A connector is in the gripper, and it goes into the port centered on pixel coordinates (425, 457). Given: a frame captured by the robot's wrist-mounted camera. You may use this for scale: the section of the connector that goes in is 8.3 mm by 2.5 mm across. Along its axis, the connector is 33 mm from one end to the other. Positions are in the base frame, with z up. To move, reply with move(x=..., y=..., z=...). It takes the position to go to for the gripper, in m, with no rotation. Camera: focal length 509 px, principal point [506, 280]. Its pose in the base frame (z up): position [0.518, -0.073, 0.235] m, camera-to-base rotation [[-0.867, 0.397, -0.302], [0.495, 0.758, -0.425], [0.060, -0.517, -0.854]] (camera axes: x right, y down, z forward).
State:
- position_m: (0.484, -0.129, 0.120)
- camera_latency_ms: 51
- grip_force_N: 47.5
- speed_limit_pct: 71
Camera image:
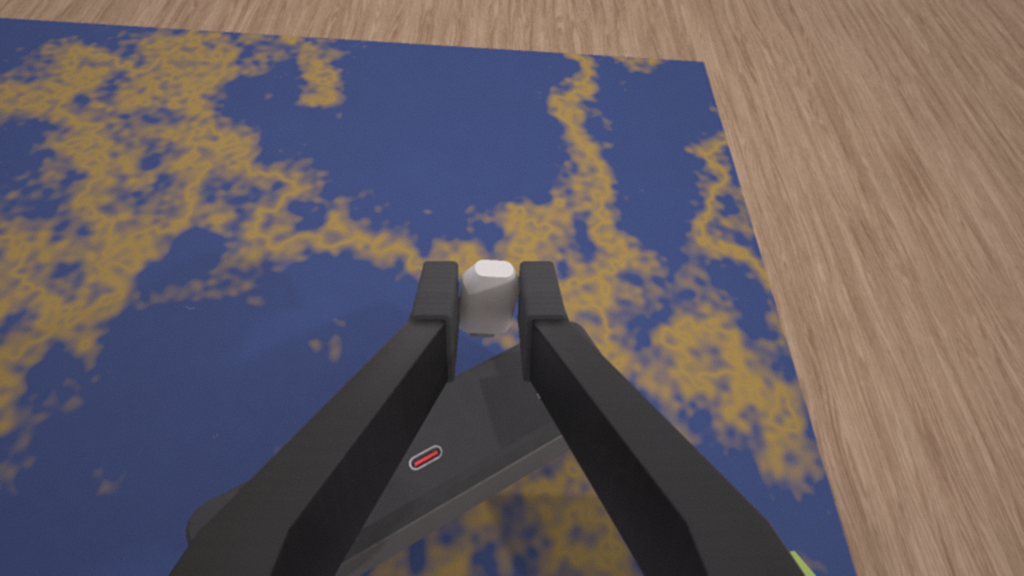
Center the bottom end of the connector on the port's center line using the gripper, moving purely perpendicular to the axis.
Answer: move(x=0.513, y=-0.107, z=0.120)
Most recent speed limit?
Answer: 71%
